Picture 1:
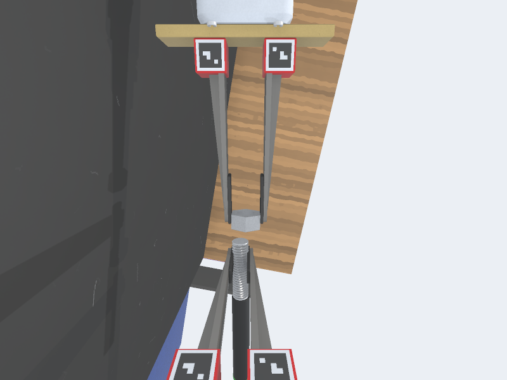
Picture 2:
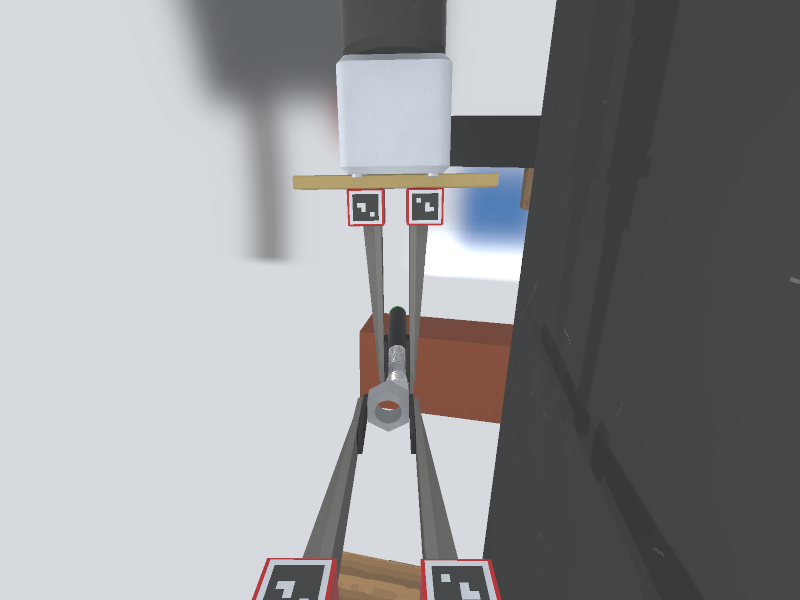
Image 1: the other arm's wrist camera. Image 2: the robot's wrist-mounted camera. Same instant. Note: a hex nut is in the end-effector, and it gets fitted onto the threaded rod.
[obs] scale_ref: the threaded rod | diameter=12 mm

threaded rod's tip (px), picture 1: (240, 240)
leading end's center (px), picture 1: (245, 227)
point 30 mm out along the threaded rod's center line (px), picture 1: (239, 199)
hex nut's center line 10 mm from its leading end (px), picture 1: (245, 213)
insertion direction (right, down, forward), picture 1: [0.00, 0.97, 0.23]
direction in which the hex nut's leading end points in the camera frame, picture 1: [-0.02, 0.98, 0.19]
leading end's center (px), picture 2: (389, 399)
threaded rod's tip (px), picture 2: (397, 389)
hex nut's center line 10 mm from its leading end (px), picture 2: (388, 411)
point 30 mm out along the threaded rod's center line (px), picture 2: (396, 424)
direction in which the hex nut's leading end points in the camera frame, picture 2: [0.04, -0.35, 0.94]
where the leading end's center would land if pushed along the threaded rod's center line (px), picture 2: (389, 388)
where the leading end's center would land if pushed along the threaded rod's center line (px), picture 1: (245, 241)
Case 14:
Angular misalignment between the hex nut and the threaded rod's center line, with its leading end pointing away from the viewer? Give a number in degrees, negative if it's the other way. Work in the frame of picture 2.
-3
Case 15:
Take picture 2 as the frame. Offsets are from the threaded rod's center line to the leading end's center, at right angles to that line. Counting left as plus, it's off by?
3.8 mm
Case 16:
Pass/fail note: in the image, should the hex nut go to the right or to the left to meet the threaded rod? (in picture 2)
To the right
